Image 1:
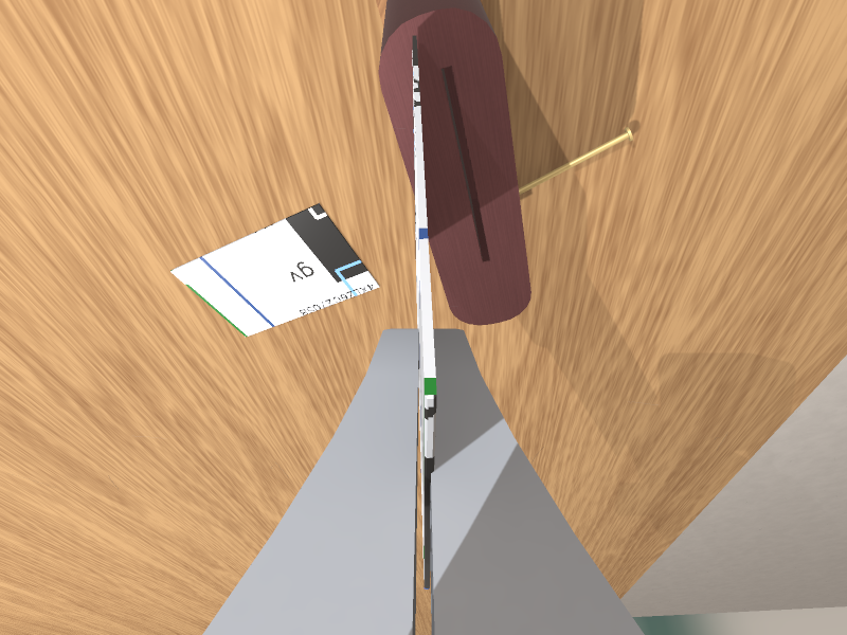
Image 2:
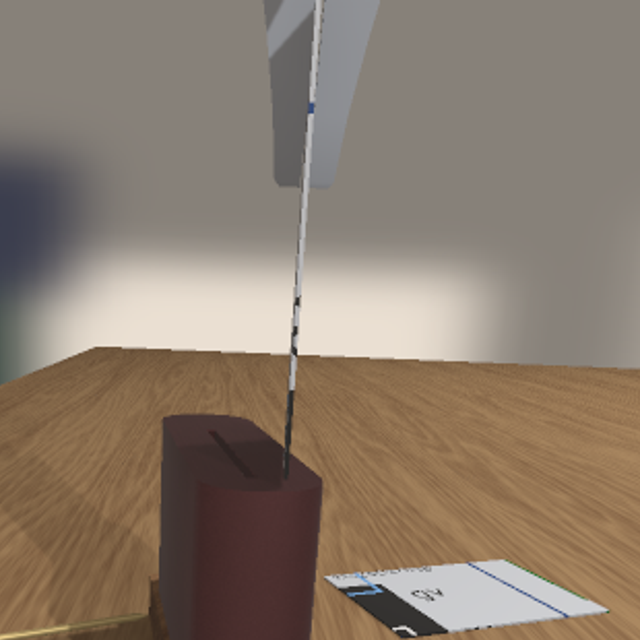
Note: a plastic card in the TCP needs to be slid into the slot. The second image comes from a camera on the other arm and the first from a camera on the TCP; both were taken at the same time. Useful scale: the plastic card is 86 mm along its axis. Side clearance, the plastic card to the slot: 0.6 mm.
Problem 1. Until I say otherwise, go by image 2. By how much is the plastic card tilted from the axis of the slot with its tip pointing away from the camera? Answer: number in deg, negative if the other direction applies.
0
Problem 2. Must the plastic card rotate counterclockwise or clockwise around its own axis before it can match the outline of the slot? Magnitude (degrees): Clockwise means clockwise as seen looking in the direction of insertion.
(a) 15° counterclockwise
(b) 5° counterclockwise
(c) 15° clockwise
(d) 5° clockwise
a
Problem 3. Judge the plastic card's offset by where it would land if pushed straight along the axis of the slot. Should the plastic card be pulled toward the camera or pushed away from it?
pushed
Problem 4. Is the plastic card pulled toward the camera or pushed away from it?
pulled
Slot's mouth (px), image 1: [469, 180]
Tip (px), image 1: [415, 160]
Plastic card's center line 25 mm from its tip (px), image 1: [417, 220]
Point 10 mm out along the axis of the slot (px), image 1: [473, 202]
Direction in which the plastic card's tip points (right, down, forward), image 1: [-0.03, -0.73, 0.69]
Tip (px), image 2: [286, 453]
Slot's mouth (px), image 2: [228, 450]
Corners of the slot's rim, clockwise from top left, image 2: [207, 430], [214, 430], [257, 477], [247, 477]
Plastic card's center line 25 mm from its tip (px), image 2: [293, 342]
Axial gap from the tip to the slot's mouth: 1.4 mm
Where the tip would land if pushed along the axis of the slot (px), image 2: [285, 459]
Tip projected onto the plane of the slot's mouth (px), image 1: [415, 158]
